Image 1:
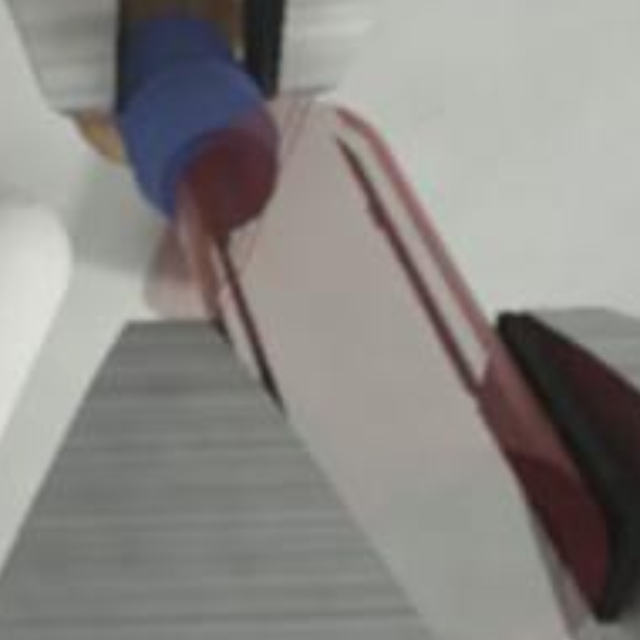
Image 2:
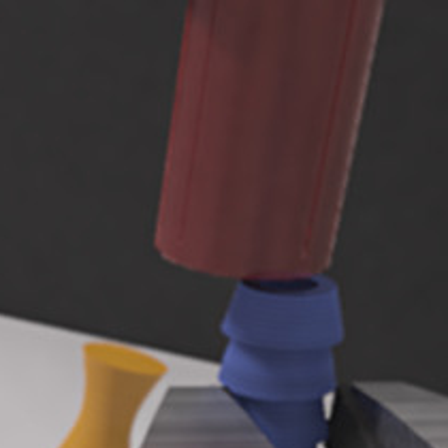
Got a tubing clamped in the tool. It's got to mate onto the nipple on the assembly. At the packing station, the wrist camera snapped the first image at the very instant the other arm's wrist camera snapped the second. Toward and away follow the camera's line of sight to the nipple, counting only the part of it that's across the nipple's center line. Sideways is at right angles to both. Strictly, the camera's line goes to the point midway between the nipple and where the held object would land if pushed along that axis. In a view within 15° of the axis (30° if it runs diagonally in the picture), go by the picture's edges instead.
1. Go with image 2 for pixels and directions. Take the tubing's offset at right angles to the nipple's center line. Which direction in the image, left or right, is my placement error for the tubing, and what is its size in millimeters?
Left, 4 mm

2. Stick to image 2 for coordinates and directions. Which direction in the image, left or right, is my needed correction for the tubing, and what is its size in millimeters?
Right, 4 mm

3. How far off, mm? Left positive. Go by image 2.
4 mm

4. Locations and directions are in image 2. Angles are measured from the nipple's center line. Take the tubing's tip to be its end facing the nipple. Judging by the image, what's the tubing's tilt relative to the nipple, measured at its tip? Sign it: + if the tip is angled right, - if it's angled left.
-4°
